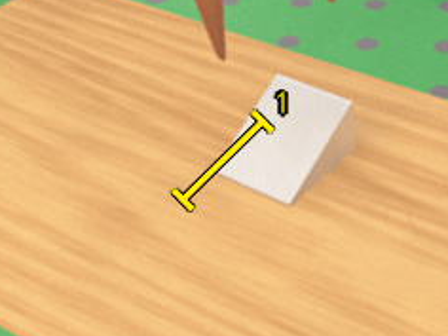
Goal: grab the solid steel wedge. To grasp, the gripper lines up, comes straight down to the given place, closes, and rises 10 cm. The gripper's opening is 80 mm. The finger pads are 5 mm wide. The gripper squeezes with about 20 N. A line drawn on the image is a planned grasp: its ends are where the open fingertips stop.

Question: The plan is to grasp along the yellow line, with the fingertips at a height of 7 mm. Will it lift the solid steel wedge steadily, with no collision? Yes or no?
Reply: No
